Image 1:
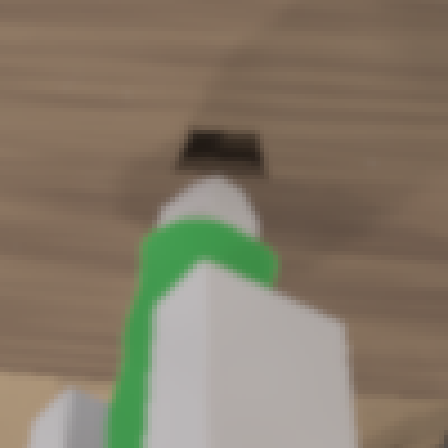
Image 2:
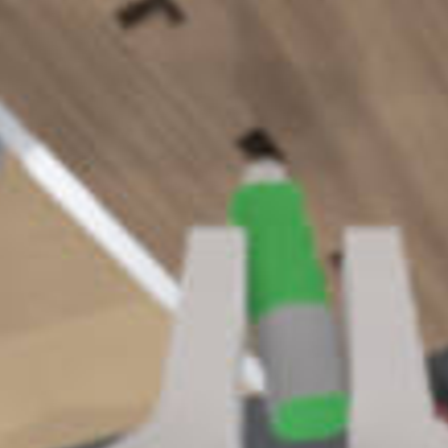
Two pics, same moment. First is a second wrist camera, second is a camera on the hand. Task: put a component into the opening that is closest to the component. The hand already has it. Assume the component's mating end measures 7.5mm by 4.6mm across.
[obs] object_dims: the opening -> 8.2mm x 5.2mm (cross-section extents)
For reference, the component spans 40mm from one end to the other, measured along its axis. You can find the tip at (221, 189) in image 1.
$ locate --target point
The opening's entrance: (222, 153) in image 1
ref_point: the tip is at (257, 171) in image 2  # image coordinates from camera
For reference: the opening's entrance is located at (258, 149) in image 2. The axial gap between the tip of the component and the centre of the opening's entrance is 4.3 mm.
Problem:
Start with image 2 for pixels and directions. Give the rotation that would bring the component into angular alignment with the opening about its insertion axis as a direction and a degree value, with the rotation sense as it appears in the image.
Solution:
anticlockwise 37 deg
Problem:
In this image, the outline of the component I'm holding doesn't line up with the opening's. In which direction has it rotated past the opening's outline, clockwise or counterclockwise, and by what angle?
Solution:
Clockwise, 37°.
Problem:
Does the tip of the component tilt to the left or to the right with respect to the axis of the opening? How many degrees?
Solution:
10° left
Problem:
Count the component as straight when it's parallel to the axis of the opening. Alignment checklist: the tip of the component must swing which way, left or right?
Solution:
right
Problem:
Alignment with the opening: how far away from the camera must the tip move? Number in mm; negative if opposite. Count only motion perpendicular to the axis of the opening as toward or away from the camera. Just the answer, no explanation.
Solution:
0.0
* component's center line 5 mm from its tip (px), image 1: (212, 239)
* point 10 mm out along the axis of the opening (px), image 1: (219, 241)
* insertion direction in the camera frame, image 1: [0.00, -0.63, 0.78]
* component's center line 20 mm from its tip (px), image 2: (283, 285)
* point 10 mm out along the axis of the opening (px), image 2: (256, 202)
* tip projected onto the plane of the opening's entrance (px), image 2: (258, 149)
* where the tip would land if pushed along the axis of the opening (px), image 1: (222, 153)
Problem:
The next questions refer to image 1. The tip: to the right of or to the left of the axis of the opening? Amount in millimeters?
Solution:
0.0 mm
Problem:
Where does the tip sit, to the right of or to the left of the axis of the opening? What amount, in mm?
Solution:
0.0 mm
